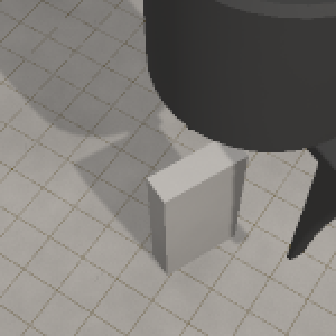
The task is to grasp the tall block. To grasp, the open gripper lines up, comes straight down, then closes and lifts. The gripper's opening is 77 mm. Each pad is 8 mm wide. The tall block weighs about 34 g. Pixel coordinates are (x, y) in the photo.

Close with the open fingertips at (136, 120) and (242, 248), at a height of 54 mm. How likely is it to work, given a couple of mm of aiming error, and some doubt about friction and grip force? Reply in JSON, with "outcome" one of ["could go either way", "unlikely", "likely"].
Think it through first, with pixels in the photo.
Way in: clear.
The fingers overlap it by 19 mm from their tips.
Width at the pads: 14 mm
Once gripped, the pads press on it head-on.
Weight: about 34 g
Center of mass: (195, 210), 1 mm horizontally from the middle of where it's gripped
The pads can hold that.
Answer: {"outcome": "likely"}
